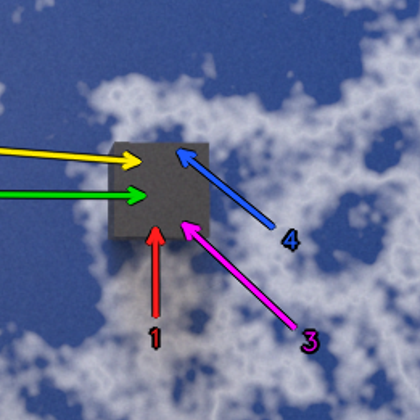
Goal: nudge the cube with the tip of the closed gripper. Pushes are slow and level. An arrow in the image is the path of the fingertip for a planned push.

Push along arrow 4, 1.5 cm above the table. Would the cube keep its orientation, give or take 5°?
No.
